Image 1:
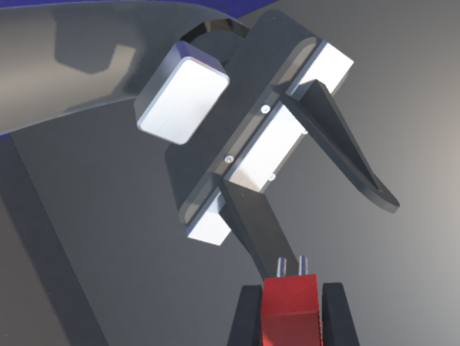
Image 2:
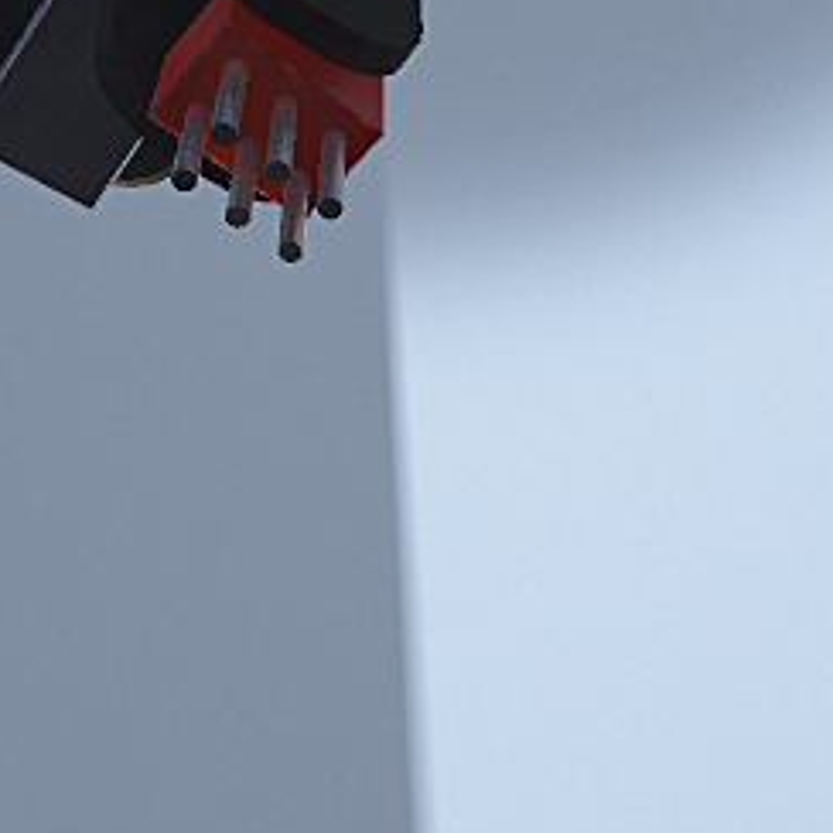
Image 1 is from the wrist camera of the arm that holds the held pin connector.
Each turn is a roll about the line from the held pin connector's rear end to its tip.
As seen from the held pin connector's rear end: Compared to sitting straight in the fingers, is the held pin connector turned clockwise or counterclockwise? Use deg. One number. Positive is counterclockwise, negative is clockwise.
4
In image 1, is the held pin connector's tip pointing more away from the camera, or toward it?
Away
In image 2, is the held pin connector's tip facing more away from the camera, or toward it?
Toward
